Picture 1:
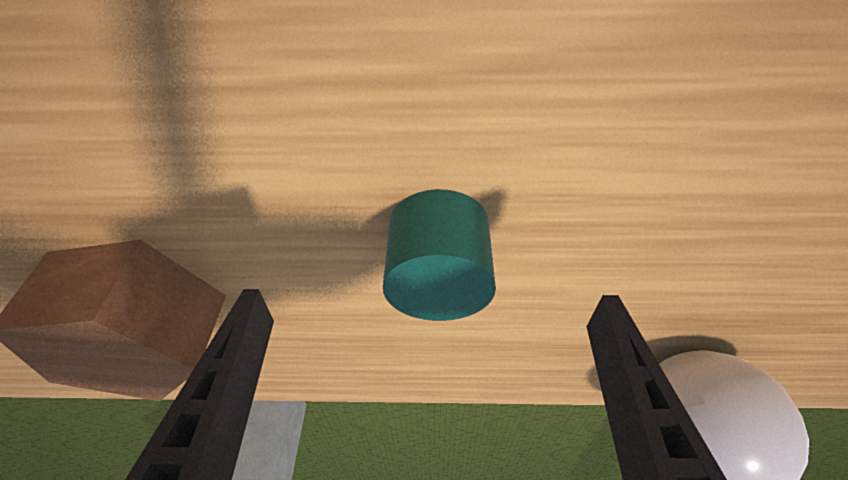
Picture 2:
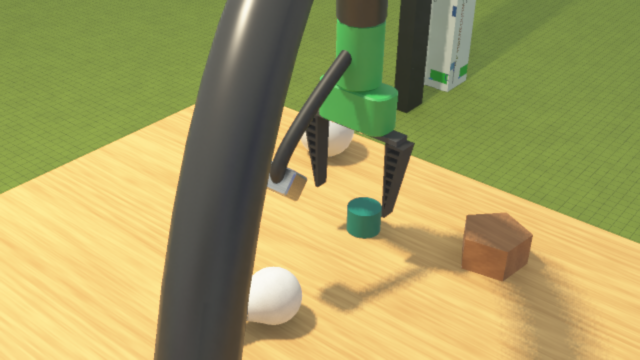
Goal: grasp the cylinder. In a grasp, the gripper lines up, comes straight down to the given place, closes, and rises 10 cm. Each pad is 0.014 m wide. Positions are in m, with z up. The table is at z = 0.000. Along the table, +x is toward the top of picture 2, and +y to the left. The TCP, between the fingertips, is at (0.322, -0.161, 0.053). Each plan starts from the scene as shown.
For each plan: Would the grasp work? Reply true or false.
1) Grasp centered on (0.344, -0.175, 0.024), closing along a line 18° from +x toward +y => true
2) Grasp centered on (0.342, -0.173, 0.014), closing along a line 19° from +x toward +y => true
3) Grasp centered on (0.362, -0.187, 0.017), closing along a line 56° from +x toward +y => false
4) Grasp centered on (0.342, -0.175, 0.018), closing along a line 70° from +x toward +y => true
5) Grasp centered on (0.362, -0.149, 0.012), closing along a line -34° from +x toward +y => false
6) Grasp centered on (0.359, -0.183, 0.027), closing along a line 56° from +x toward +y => false
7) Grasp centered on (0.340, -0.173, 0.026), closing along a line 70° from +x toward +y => true
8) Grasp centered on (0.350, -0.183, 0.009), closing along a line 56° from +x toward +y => true
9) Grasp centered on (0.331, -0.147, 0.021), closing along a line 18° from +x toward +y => false
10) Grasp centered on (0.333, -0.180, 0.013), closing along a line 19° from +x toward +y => true
